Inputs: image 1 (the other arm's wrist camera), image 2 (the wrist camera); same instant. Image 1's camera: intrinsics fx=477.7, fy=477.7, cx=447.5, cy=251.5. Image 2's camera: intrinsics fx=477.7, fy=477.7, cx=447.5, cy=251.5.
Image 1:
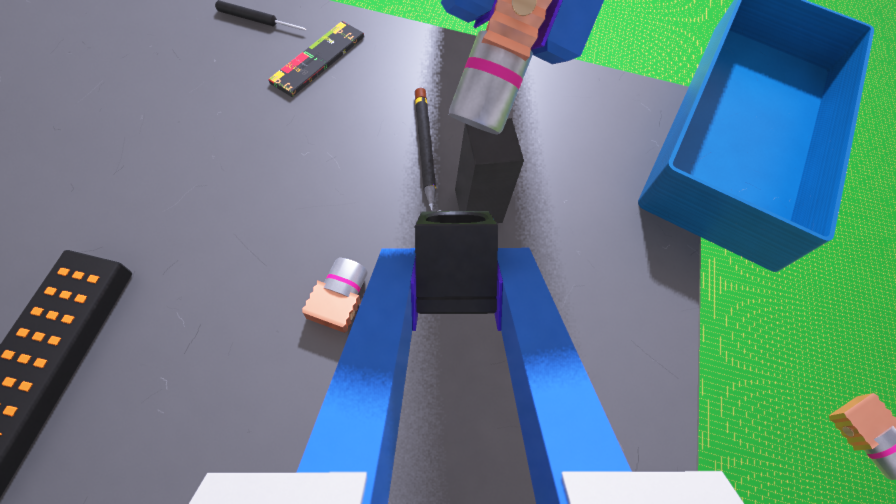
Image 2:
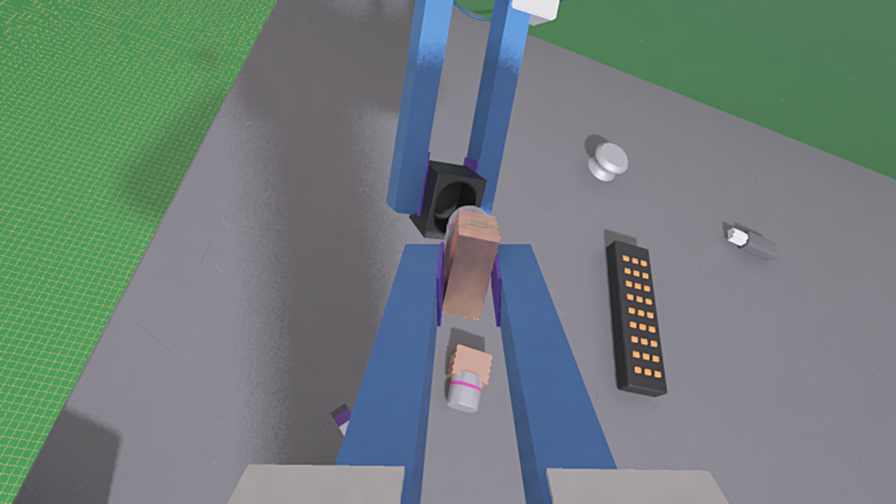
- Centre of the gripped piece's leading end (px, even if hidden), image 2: (467, 233)
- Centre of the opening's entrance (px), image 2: (455, 209)
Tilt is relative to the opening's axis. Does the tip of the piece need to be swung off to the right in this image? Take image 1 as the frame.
Yes.
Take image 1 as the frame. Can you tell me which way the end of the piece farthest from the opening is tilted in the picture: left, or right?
Right
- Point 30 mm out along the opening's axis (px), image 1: (455, 105)
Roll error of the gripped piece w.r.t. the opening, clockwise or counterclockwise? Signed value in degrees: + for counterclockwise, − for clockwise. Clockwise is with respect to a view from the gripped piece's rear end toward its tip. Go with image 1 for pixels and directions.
+1
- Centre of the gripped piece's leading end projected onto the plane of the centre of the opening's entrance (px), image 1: (473, 216)
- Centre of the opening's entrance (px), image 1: (455, 216)
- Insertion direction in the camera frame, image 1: [0.01, 0.98, 0.21]
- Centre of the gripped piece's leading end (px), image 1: (473, 124)
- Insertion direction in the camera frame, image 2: [-0.33, -0.41, 0.85]
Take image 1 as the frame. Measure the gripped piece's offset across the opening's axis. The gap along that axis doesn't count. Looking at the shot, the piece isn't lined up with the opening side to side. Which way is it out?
Right
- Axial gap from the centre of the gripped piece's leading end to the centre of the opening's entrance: 25 mm
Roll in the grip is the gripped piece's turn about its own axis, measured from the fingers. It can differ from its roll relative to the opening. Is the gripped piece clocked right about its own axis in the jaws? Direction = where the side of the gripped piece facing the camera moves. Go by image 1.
No
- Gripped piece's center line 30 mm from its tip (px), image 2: (468, 266)
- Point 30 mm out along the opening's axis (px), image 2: (485, 238)
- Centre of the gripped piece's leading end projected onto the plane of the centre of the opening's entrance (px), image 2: (444, 209)
